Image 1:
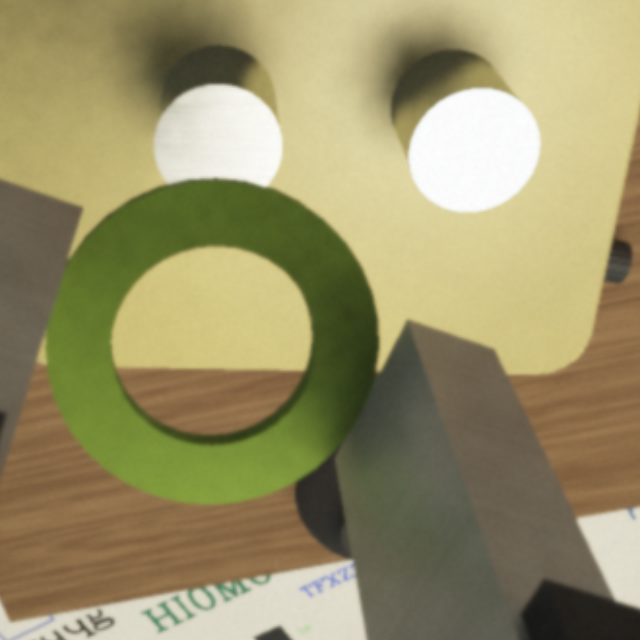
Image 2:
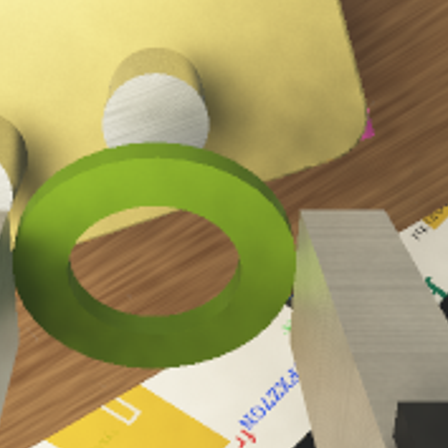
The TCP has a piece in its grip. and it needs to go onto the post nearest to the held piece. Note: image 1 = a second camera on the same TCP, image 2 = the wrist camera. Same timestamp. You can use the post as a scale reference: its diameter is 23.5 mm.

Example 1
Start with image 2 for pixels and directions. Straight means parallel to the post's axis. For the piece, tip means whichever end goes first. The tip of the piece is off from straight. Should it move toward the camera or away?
away

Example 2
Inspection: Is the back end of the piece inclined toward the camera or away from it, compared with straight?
The back end is inclined 16° away from the camera.

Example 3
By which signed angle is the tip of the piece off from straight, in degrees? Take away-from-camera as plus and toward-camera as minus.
-16°
